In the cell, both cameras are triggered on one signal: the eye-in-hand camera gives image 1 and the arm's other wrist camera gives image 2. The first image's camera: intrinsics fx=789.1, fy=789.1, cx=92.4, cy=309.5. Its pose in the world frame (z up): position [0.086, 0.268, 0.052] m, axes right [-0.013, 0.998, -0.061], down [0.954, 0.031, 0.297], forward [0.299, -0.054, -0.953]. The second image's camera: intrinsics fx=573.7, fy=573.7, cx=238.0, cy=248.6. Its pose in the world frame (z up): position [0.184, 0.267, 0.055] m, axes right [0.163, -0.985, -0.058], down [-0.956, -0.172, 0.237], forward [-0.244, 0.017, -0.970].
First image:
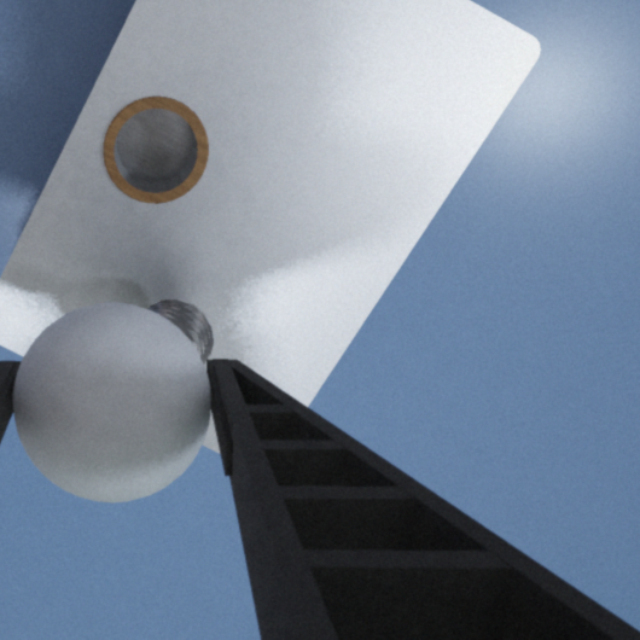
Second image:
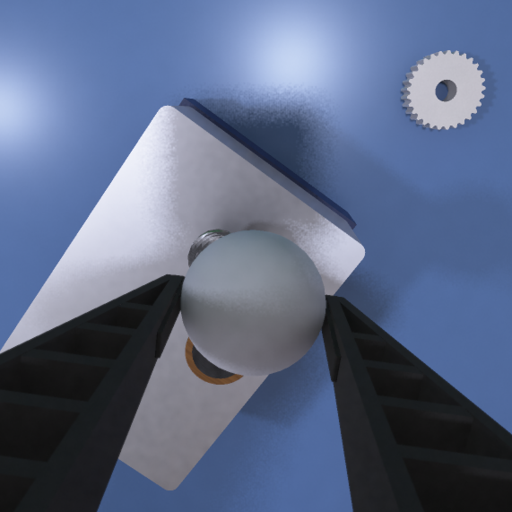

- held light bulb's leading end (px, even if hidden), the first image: (176, 334)
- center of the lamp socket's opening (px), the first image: (155, 151)
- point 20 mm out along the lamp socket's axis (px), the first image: (157, 162)
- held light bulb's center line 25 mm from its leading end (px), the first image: (136, 375)
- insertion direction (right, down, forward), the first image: [0.06, -0.30, 0.95]
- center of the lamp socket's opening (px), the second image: (218, 353)
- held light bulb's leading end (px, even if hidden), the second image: (215, 256)
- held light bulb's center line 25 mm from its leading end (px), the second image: (238, 284)
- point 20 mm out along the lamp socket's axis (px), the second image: (212, 381)
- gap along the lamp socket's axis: 14.2 mm
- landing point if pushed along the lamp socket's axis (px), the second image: (219, 245)
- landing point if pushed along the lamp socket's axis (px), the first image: (174, 314)
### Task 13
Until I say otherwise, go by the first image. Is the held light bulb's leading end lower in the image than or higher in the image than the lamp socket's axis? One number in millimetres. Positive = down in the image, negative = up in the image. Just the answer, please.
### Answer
36.8
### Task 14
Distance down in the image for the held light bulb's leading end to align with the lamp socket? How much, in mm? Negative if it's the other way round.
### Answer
-36.8
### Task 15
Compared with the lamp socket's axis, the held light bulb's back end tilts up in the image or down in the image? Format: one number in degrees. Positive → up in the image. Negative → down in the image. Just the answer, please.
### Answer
0
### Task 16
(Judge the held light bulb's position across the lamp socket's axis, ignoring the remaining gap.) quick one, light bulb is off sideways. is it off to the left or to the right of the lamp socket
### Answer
to the right
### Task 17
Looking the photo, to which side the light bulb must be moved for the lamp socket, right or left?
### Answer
Left
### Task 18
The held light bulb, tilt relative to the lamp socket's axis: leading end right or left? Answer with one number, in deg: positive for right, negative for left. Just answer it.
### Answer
19
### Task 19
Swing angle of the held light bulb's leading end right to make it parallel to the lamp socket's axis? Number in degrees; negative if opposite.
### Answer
-19
